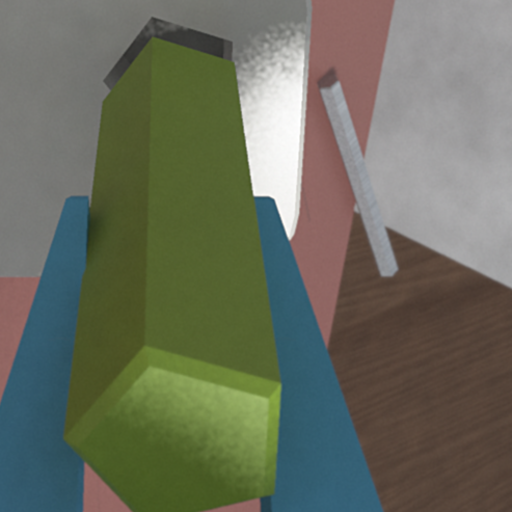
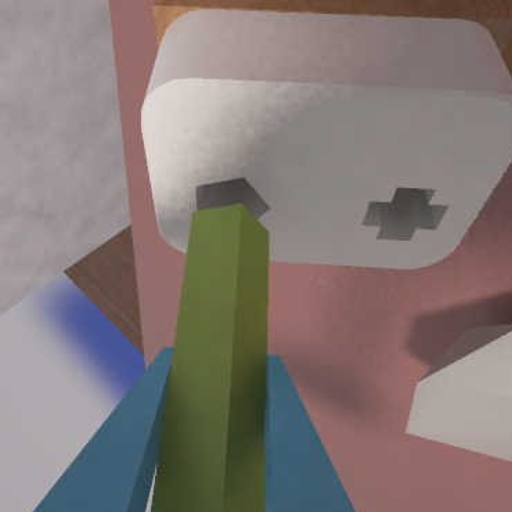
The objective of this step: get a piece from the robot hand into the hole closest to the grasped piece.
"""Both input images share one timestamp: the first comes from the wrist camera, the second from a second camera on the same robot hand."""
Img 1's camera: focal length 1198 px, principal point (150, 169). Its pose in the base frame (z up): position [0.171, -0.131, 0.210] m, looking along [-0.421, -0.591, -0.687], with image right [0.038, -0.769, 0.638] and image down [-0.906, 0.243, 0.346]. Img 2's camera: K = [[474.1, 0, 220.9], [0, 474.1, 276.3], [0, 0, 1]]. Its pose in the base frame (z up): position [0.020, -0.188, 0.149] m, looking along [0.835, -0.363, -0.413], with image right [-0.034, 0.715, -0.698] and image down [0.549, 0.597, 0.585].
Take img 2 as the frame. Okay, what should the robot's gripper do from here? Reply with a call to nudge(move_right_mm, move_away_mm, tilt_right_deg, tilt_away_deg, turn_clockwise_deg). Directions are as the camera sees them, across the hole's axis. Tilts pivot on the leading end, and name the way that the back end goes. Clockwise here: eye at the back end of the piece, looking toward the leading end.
nudge(0.0, -0.1, -1, 0, 0)
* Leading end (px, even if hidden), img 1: (174, 98)
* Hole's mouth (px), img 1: (173, 80)
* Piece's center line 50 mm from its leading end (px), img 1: (178, 289)
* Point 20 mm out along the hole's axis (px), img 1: (176, 139)
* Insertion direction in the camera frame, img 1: [0.00, -0.45, 0.89]
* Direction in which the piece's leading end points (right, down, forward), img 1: [0.01, -0.44, 0.90]
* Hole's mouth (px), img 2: (229, 205)
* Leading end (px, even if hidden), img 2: (227, 226)
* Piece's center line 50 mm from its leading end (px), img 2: (210, 434)
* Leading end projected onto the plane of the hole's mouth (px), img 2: (229, 206)
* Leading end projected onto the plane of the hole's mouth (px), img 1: (173, 80)
